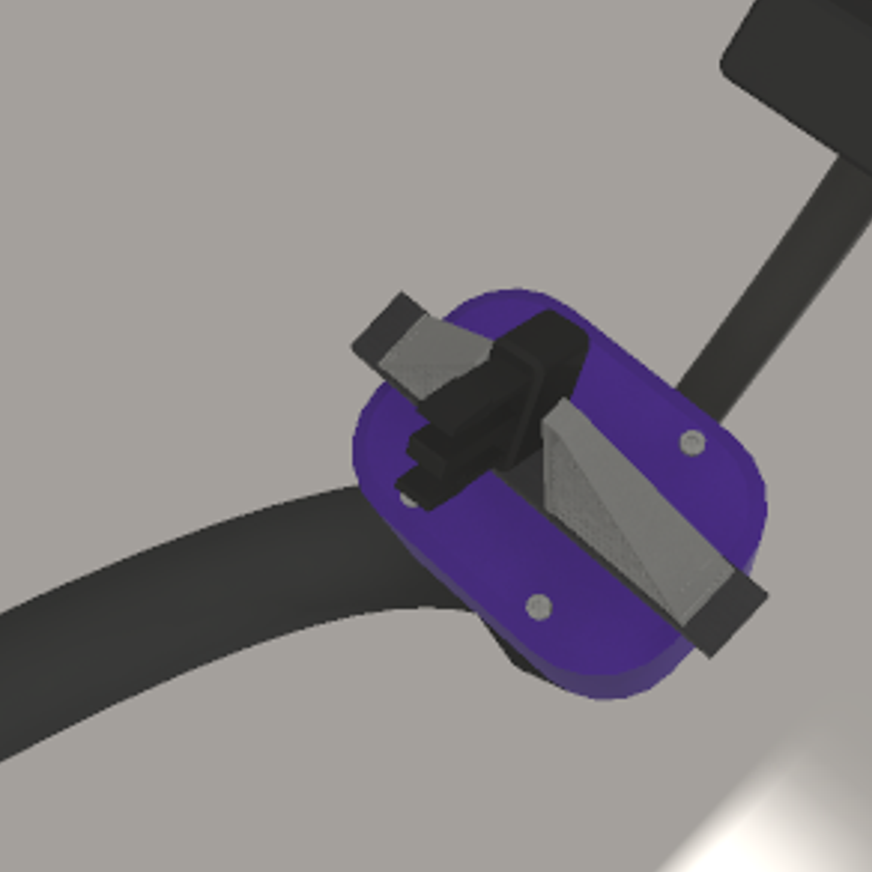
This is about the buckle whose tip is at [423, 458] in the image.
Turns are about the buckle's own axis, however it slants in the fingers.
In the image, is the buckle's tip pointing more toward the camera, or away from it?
Toward
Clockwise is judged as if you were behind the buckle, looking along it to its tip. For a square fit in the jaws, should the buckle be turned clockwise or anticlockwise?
Anticlockwise
